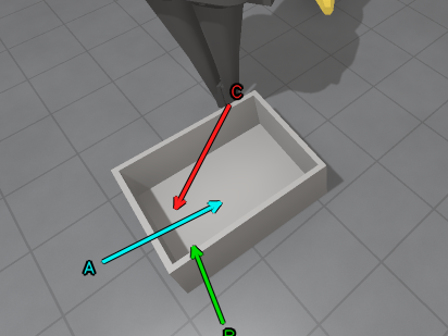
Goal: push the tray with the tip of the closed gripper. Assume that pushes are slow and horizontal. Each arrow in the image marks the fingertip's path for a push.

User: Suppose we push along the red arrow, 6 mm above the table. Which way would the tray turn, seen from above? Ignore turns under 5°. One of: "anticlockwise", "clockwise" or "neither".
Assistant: anticlockwise
